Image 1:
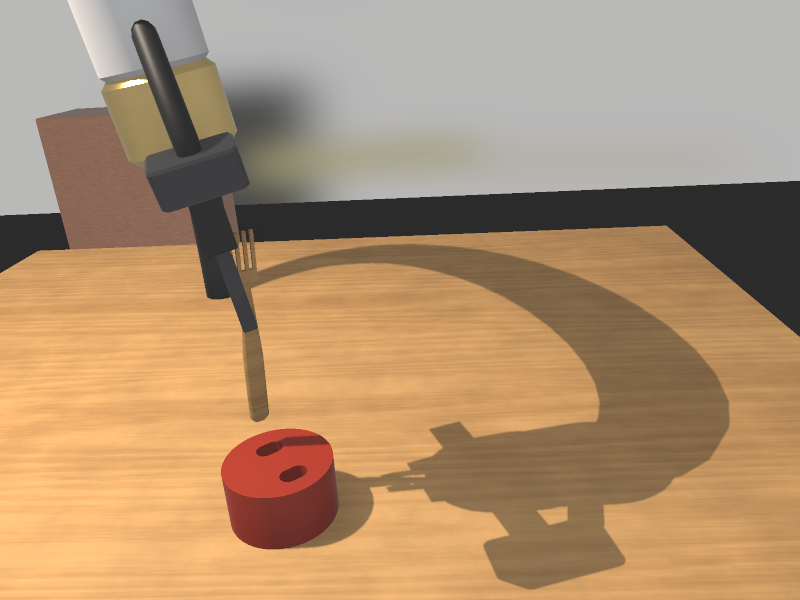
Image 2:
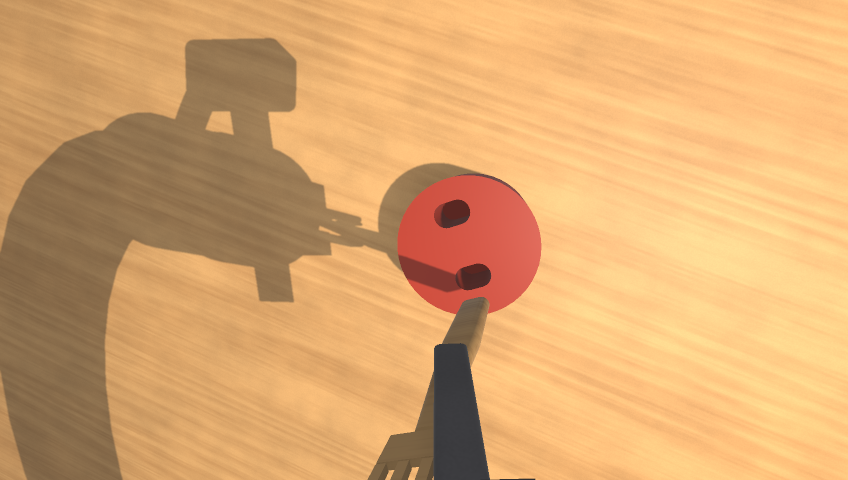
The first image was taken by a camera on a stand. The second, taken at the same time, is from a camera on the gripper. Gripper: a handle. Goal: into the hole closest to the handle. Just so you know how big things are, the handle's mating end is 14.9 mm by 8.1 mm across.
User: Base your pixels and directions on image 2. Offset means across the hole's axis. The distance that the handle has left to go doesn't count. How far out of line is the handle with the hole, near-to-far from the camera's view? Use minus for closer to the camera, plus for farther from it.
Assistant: +7.1 mm

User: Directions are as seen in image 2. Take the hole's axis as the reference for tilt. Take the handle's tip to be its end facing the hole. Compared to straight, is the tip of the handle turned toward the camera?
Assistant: No

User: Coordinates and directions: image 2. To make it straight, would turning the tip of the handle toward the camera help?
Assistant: Yes

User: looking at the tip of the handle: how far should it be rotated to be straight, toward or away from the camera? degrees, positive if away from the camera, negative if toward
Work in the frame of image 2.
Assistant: -4.9°

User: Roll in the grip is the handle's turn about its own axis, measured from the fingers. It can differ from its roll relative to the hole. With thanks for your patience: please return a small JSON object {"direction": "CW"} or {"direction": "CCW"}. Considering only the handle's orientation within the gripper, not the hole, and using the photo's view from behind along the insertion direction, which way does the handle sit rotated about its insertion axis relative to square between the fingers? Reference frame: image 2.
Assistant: {"direction": "CCW"}

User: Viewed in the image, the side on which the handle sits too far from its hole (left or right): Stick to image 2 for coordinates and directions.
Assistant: Right

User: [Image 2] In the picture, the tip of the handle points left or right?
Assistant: right

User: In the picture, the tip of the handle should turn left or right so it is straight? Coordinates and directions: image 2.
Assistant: left

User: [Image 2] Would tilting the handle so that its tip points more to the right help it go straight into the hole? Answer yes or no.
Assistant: no
